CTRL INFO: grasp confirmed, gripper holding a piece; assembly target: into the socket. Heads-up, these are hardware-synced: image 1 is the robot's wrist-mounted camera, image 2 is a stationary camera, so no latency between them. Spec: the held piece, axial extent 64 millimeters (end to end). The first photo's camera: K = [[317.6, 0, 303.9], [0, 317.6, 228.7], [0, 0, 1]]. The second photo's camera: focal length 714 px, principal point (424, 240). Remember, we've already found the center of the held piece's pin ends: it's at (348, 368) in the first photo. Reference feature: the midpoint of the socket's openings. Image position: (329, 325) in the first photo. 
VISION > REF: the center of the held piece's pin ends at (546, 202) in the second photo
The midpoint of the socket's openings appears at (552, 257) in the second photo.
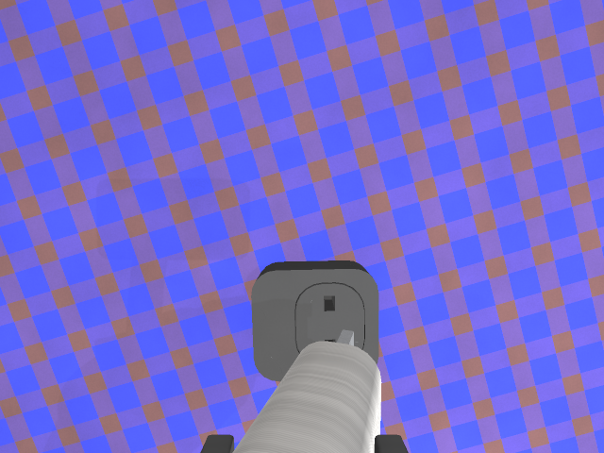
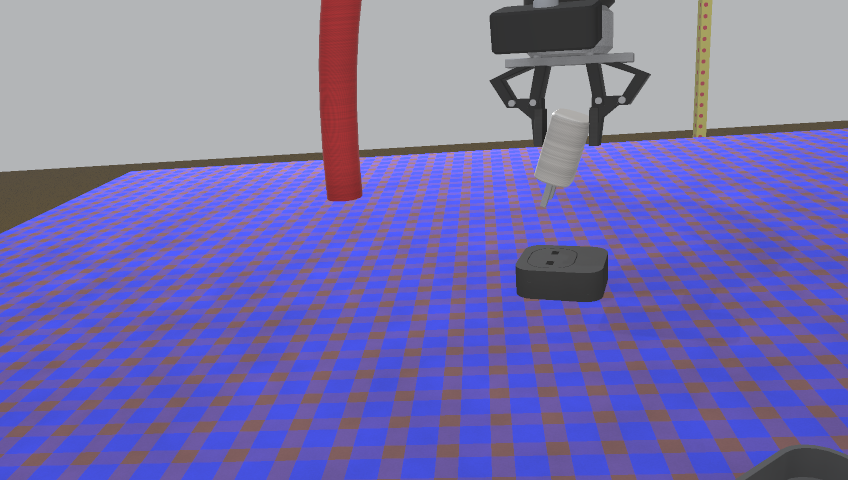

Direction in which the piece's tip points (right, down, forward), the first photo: [0.31, -0.10, 0.95]
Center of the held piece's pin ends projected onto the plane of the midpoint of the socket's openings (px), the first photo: (336, 322)
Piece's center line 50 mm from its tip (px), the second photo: (566, 135)
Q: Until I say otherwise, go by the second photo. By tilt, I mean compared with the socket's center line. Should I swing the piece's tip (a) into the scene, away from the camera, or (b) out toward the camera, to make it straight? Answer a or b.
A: b
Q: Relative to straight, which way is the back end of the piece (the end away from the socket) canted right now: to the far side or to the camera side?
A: Camera side
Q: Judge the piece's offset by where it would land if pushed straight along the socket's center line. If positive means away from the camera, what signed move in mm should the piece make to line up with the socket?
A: +1.0 mm
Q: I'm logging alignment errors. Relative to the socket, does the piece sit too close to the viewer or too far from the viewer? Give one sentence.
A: It sits too close to the viewer.
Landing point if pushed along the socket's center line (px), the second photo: (547, 258)
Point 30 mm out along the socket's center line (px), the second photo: (551, 218)
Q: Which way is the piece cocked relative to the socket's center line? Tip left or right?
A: Left
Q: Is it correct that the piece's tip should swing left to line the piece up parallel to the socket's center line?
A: No
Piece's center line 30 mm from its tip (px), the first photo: (328, 426)
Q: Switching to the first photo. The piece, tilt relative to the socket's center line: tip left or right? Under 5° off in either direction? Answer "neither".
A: Right
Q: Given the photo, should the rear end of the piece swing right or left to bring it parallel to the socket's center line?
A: Right
